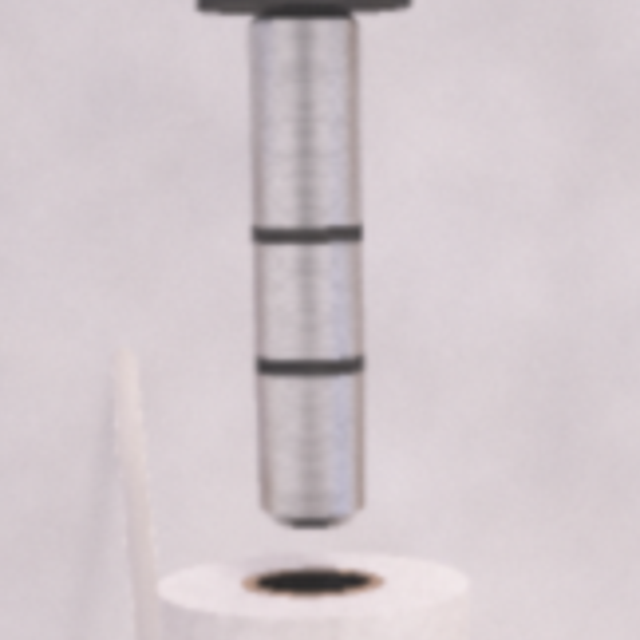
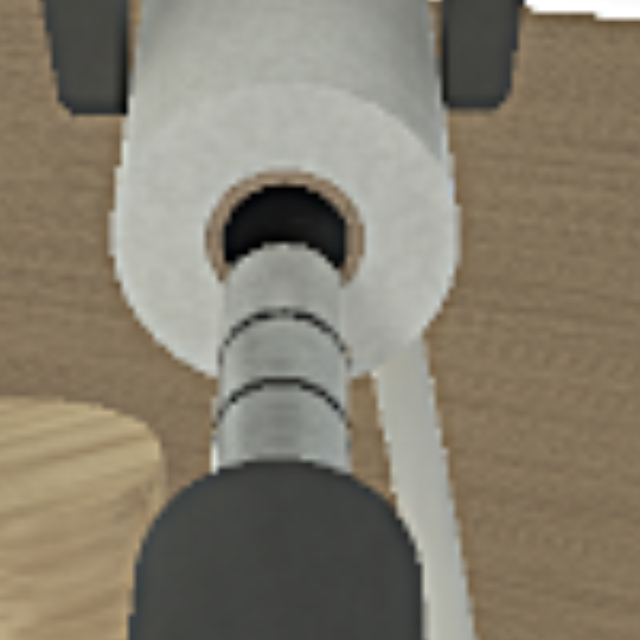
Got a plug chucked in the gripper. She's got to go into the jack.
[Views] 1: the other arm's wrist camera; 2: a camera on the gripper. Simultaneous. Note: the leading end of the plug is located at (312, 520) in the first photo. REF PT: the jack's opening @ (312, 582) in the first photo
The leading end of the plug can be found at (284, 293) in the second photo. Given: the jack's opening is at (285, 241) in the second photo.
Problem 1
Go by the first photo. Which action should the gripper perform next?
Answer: Tilt the plug's tail end 4° to the far side, pivoting on its leading end. Shift the plug 1.3 mm to the near side. Then guide it straight in.
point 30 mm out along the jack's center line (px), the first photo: (301, 67)
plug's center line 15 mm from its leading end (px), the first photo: (308, 267)
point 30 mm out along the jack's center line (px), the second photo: (283, 554)
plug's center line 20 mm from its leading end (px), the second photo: (280, 473)
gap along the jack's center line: 3.5 mm
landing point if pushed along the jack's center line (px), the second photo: (284, 262)
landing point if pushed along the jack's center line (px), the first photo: (313, 578)
